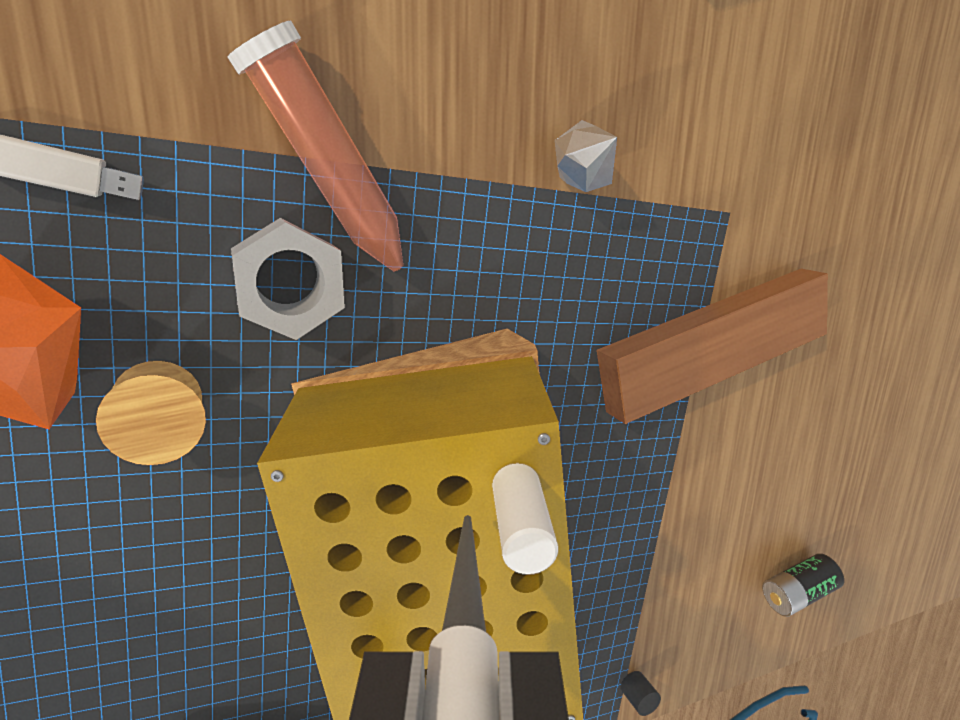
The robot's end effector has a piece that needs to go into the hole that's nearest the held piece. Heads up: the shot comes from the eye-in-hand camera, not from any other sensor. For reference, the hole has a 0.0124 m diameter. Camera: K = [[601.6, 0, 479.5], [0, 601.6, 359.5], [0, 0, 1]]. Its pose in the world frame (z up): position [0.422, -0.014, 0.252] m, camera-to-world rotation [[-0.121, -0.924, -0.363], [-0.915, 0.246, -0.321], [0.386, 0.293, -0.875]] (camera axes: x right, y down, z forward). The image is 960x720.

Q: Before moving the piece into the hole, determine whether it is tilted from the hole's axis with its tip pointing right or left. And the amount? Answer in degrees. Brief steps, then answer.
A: Tip at (467, 518)
50 mm back along its center line: (463, 638)
If it were straight, that would be at (476, 640)
The difference has a component of 12.3 px left
At about 4.07 px/mm, that's 12.3 / 4.07 = 3.0 mm
Its back end leans asin(3.0 / 50) = 3° that way, so its tip points right
So: right, 3°

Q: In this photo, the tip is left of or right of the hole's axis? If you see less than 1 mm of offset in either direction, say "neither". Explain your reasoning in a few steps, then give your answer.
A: Tip at (467, 518), hole at (454, 490)
Gap along the axis ≈ 15.5 mm
Pushed straight in, it lands at (465, 491)
Its miss has a component of 11.0 px right
Scale that way ≈ 2.88 px/mm
Offset = 11.0 / 2.88 = 3.8 mm
So: right

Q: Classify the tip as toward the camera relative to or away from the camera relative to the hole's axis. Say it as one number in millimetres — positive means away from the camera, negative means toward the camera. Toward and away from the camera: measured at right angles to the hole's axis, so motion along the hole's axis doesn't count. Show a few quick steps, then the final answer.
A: Tip at (467, 518), hole at (454, 490)
Gap along the axis ≈ 15.5 mm
Pushed straight in, it lands at (465, 491)
Its miss has a component of 1.2 px away from the camera
Scale that way ≈ 2.46 px/mm
Offset = 1.2 / 2.46 = 0.5 mm
So: 0.5

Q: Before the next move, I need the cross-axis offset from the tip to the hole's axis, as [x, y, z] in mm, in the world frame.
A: [0.8, 3.5, -1.2]

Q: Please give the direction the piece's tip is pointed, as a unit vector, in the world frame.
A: [-0.02, -0.39, -0.92]

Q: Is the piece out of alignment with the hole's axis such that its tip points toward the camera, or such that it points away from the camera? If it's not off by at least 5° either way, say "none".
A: none

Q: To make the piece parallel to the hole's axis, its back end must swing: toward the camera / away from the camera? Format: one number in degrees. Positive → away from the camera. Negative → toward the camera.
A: 1
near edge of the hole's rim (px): (453, 475)
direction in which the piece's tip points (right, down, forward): [0.00, -0.34, 0.94]
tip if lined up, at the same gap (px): (455, 517)
